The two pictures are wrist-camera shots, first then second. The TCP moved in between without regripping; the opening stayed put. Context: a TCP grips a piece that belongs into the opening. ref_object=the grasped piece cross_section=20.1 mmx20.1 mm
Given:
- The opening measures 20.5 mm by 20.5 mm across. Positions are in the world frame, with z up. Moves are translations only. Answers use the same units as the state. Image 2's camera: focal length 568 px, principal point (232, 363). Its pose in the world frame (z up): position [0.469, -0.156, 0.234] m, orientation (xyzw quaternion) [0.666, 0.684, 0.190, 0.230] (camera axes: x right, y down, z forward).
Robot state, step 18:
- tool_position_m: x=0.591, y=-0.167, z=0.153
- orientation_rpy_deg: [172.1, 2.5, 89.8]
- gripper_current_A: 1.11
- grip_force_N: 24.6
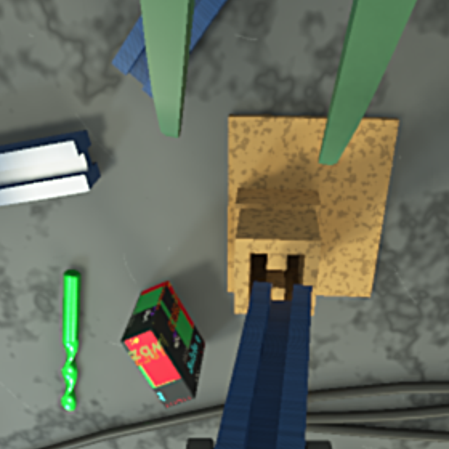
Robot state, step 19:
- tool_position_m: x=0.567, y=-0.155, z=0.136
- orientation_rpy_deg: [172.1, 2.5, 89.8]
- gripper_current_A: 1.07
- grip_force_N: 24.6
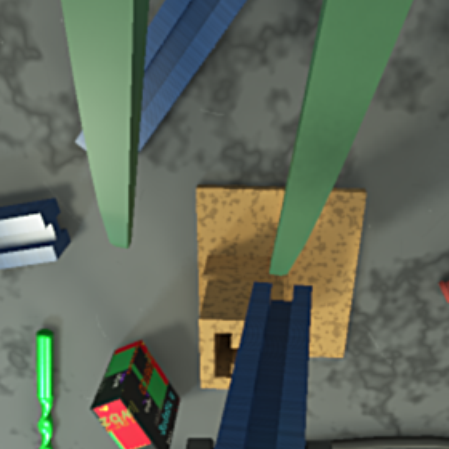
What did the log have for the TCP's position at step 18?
x=0.591, y=-0.167, z=0.153
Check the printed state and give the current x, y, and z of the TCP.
x=0.567, y=-0.155, z=0.136
